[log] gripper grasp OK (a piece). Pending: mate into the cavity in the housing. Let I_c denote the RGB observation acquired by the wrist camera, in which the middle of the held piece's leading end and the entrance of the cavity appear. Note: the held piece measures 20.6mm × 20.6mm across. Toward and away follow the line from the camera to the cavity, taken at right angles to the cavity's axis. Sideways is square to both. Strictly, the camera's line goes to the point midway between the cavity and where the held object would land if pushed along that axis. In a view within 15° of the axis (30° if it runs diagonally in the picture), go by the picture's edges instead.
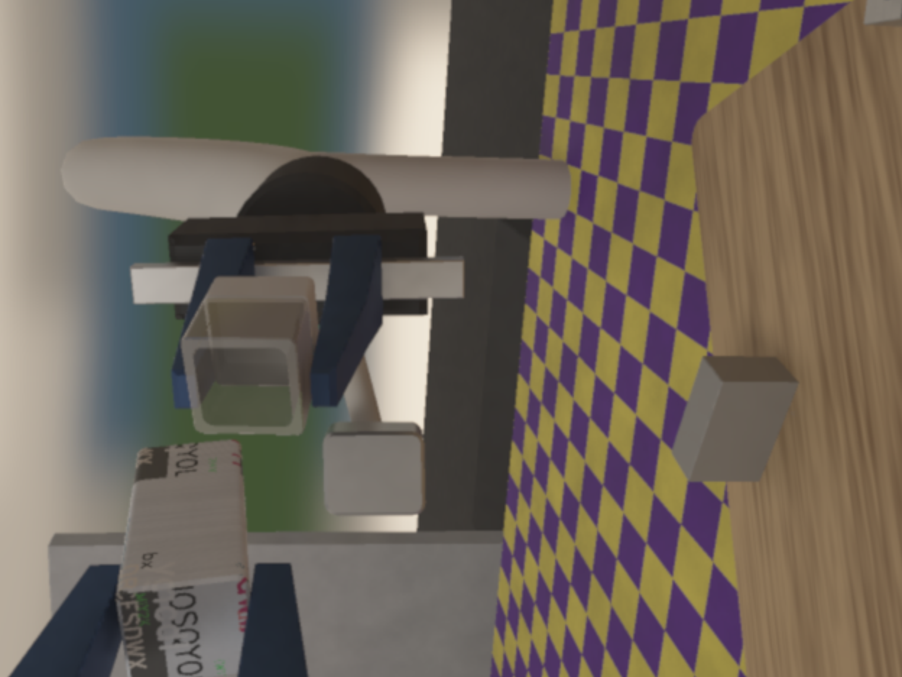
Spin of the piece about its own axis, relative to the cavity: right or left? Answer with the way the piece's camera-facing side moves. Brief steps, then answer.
Across its leading end, its midline runs from (145, 489) to (240, 479)
Matched to the cavity, that would run from (145, 491) to (240, 478)
So it's rolled about 3° right
Answer: right

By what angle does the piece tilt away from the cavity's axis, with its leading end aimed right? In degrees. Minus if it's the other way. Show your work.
Leading end at (193, 484)
30 mm back along its center line: (189, 593)
If it were straight, that would be at (146, 603)
The difference has a component of 36.1 px right
At about 5.83 px/mm, that's 36.1 / 5.83 = 6.2 mm
Its back end leans asin(6.2 / 30) = 12° that way, so its leading end points left
Answer: -12

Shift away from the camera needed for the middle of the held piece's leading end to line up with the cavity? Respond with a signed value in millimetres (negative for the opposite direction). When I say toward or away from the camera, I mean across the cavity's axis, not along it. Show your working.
Leading end at (193, 484), cavity at (243, 388)
Gap along the axis ≈ 30.1 mm
Pushed straight in, it lands at (227, 398)
Its miss has a component of 15.9 px away from the camera
Scale that way ≈ 3.4 px/mm
Offset = 15.9 / 3.4 = 4.7 mm
Answer: -4.7

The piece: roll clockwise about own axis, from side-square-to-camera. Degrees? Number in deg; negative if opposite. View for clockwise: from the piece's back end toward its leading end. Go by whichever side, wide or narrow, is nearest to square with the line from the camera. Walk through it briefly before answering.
Across its leading end, its midline runs from (145, 489) to (240, 479)
Square to the camera, that would run from (144, 485) to (240, 484)
So it's rolled about 6° counterclockwise
Answer: -6

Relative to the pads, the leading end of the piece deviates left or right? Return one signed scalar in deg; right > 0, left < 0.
-8

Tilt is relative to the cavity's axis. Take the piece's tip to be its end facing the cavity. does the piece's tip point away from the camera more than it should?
yes

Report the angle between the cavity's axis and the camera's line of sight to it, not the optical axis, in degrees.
37 degrees

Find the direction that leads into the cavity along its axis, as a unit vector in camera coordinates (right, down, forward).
[0.11, -0.42, 0.90]

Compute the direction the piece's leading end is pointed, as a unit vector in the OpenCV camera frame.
[-0.14, -0.35, 0.93]
